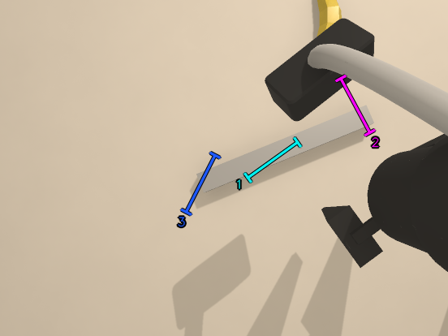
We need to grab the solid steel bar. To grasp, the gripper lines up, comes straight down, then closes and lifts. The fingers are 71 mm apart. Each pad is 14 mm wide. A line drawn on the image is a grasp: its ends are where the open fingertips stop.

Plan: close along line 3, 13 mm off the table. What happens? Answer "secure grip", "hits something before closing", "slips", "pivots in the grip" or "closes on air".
slips
